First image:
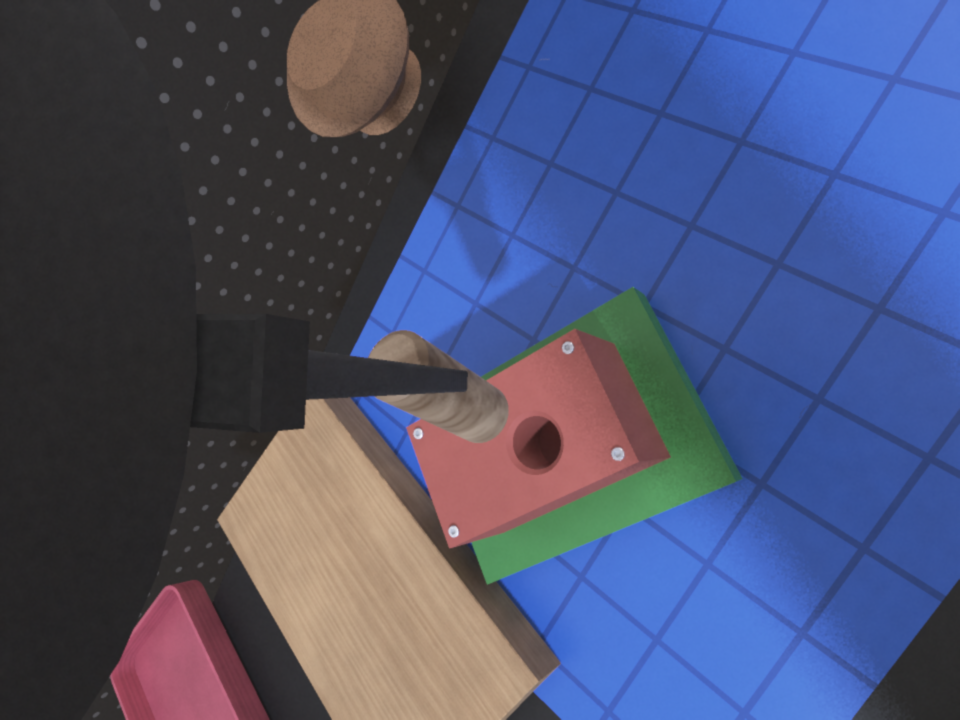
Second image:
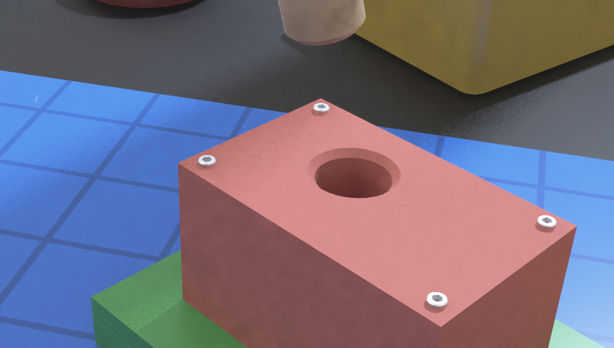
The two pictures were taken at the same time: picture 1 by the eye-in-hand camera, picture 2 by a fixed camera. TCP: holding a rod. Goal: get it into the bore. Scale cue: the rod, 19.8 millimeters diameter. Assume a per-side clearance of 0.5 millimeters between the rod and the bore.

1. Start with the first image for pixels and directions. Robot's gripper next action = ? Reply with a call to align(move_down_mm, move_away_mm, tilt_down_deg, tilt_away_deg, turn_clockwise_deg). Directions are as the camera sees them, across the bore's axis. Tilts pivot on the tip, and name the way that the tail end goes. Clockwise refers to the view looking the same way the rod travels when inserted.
align(9.7, 1.4, 13, 4, 0)
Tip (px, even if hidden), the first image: (483,415)
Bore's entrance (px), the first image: (534,442)
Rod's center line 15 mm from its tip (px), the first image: (462,403)
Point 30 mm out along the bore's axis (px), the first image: (496,443)
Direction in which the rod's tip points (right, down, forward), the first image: [0.44, 0.32, 0.84]
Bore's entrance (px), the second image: (354,171)
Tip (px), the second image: (326,29)
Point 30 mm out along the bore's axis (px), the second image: (362,70)
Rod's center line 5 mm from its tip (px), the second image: (322,10)
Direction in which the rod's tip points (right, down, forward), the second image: [0.19, 0.82, 0.55]
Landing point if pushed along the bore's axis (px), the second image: (318,174)
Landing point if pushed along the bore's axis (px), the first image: (537,417)

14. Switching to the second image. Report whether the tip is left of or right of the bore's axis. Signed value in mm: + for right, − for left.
-9.5
